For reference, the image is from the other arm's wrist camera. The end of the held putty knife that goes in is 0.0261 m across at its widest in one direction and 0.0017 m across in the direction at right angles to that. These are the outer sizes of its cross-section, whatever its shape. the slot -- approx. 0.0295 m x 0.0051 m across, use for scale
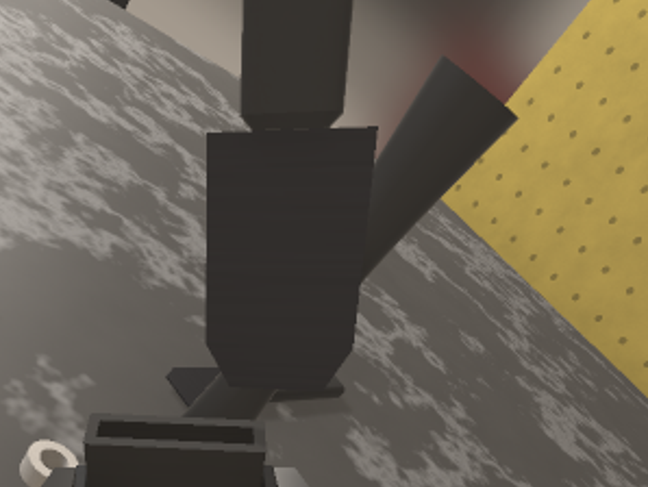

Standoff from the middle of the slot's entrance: 7.2 mm
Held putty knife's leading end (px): [275, 388]
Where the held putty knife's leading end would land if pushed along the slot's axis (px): [270, 419]
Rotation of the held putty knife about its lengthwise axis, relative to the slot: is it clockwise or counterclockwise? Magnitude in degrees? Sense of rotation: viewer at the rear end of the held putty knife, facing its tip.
9 degrees clockwise
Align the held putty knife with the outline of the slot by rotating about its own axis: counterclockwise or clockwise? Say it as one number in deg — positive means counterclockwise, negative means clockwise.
+9
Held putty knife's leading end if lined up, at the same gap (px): [176, 400]
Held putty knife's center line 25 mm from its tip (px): [283, 242]
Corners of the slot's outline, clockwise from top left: [99, 420], [253, 427], [254, 444], [95, 436]
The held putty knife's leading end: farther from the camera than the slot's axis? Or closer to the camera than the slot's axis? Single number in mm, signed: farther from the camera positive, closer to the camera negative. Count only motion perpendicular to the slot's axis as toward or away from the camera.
+5.9
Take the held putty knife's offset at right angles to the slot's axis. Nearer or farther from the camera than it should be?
farther
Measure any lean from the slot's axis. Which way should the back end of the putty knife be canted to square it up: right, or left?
It should be canted right.
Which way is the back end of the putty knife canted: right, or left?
It's canted left.
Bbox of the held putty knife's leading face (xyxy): [229, 385, 322, 391]
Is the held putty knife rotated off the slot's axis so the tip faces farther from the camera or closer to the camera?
Closer
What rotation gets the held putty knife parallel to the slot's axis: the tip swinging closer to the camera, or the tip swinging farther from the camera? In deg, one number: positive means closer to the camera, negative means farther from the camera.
-18
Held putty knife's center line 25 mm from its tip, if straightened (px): [295, 255]
